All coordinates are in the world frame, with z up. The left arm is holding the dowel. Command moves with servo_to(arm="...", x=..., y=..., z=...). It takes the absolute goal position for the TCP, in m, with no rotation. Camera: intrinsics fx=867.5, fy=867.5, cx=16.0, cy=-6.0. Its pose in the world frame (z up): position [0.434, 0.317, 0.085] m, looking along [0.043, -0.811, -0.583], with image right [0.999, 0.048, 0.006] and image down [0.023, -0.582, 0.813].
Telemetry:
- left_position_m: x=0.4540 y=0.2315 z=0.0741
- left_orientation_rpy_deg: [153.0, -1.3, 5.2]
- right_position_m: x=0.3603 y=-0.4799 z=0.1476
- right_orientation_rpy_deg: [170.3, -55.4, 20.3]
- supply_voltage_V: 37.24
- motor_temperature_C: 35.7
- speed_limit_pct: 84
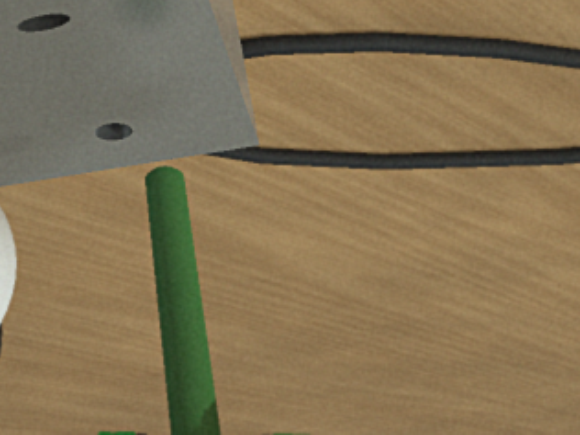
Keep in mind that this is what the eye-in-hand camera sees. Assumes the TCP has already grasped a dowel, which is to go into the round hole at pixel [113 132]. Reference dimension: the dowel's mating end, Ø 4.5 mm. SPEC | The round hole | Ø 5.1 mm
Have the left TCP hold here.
servo_to(arm="left", x=0.4540, y=0.2315, z=0.0741)

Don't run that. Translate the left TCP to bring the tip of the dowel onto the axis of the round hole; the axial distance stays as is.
servo_to(arm="left", x=0.4506, y=0.2200, z=0.0741)
